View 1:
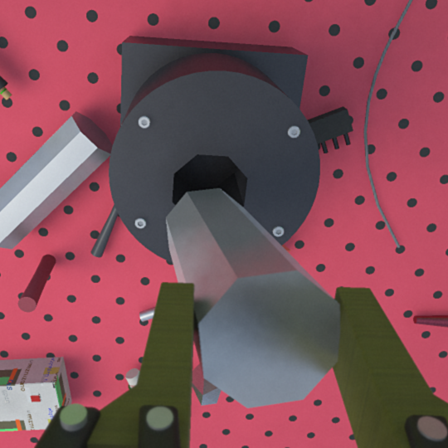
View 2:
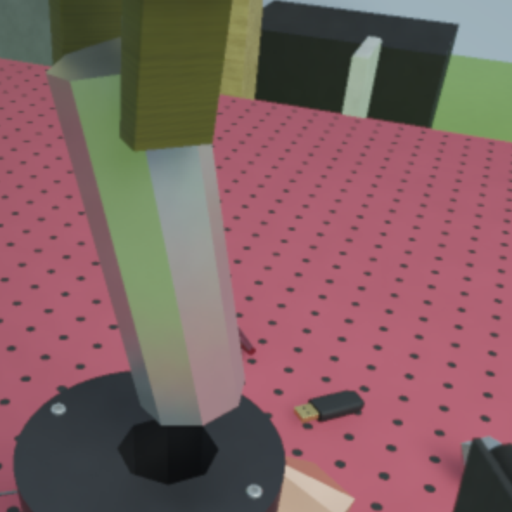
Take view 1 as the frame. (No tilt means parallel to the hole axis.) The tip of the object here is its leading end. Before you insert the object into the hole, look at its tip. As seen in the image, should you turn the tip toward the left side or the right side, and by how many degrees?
The right side, 7 degrees

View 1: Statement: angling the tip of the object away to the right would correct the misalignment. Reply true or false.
true

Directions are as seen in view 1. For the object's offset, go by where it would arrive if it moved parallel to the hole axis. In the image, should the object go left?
No

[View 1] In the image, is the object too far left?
Yes

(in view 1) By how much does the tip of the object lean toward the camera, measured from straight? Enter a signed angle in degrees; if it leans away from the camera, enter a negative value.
-9°

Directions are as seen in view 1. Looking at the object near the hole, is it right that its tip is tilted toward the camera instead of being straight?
No

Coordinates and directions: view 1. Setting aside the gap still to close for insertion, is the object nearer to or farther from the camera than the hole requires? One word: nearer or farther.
farther

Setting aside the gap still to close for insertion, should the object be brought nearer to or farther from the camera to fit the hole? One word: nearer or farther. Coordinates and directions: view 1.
nearer

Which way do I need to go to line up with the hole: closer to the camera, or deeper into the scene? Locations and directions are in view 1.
Closer to the camera.
